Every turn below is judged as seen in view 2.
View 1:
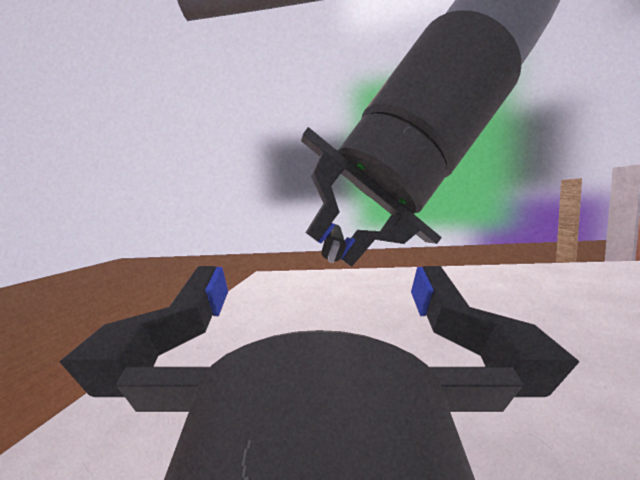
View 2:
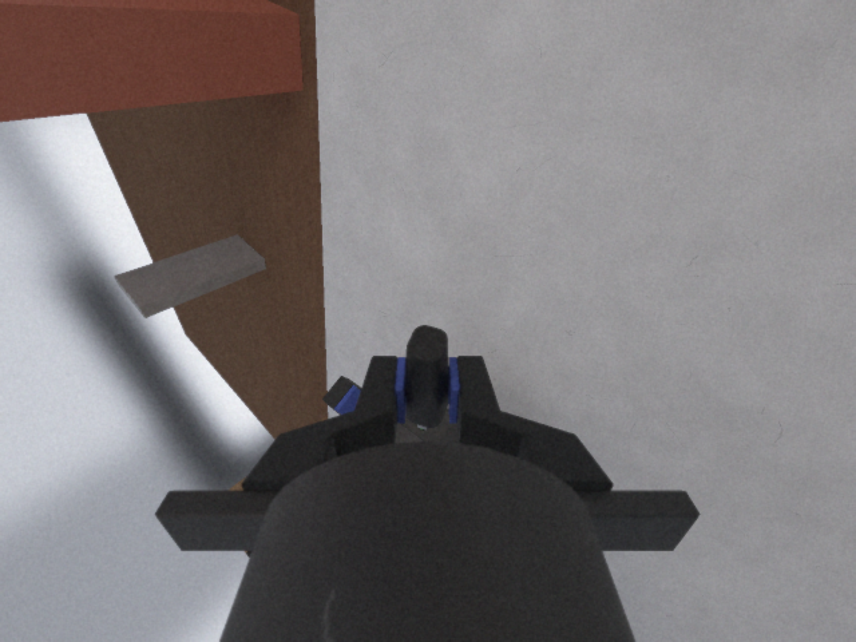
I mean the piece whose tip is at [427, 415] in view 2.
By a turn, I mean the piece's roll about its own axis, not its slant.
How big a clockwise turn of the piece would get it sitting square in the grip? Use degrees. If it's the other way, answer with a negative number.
-20
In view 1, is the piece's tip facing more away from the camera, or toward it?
Toward
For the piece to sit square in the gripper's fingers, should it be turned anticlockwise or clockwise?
Anticlockwise
